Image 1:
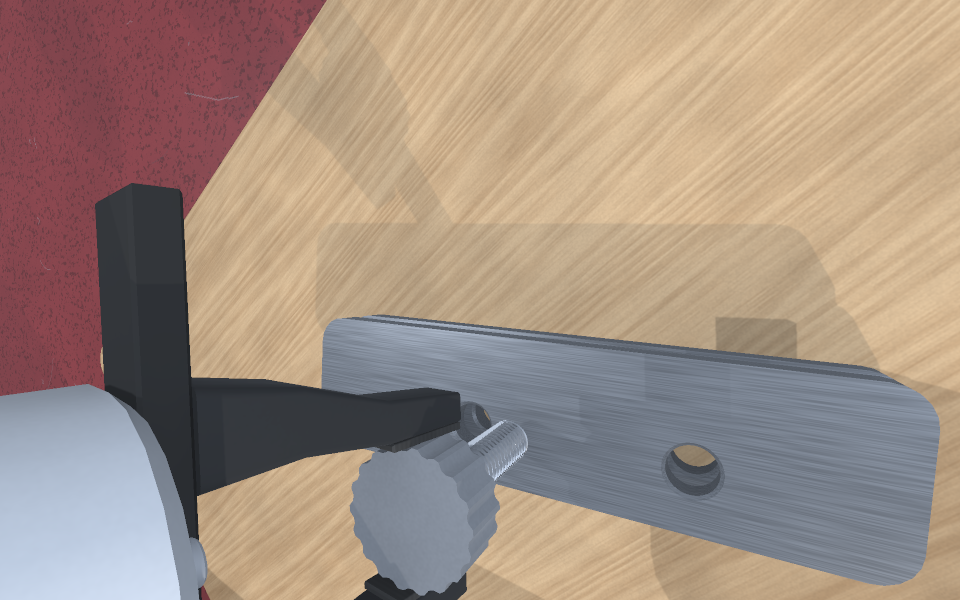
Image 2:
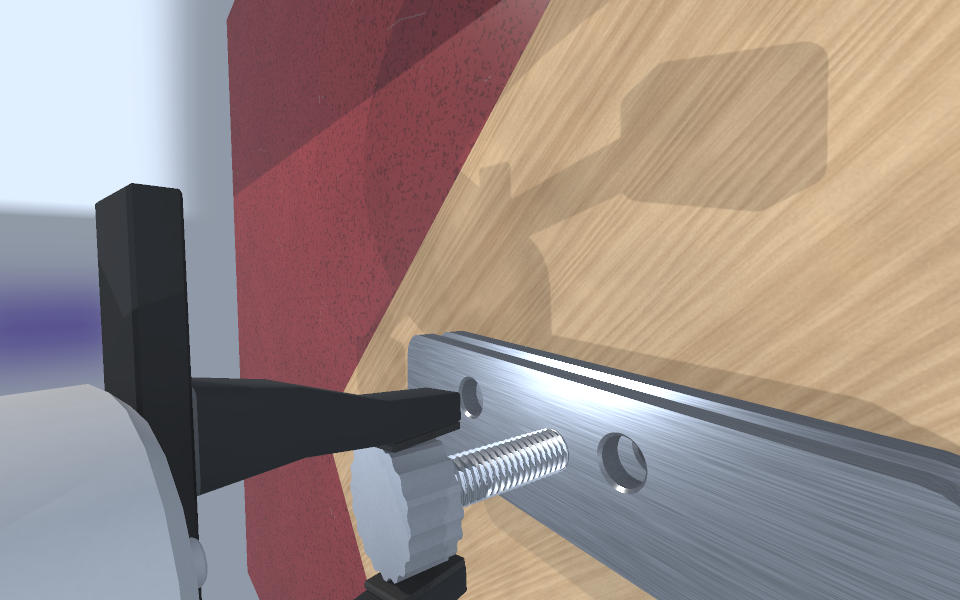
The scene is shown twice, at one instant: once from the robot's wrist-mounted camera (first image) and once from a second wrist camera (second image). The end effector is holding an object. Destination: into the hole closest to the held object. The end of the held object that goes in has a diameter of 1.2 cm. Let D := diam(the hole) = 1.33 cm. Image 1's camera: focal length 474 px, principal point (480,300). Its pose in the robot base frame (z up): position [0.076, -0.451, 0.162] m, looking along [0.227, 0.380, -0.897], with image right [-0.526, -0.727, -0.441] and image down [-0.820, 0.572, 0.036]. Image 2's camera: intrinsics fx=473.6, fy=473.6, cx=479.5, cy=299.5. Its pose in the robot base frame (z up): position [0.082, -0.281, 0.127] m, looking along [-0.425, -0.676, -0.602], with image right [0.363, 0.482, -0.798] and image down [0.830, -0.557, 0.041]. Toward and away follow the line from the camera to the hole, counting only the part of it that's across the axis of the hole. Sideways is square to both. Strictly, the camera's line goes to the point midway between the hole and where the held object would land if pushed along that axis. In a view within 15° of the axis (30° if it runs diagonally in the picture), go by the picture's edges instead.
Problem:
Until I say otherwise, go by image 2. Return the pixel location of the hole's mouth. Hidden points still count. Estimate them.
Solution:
(620,462)
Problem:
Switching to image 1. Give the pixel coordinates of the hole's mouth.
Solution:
(470,424)
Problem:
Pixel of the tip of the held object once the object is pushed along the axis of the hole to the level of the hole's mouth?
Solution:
(518,432)
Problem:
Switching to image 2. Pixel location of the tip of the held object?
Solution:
(553,449)
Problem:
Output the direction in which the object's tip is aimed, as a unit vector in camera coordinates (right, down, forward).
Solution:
[0.80, -0.04, 0.60]
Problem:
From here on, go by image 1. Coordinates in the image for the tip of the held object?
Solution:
(510,439)
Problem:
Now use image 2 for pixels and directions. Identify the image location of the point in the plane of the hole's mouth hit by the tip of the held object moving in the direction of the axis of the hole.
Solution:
(571,443)
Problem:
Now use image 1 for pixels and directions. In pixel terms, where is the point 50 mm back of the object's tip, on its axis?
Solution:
(413,515)
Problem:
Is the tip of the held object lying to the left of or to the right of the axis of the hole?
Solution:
Right
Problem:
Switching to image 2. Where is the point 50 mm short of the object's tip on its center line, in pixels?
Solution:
(385,504)
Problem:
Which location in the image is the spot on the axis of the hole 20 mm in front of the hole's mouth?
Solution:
(566,484)
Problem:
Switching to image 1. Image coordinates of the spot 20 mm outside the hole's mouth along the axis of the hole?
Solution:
(438,444)
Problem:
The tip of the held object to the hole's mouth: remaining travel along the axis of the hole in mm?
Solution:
7 mm
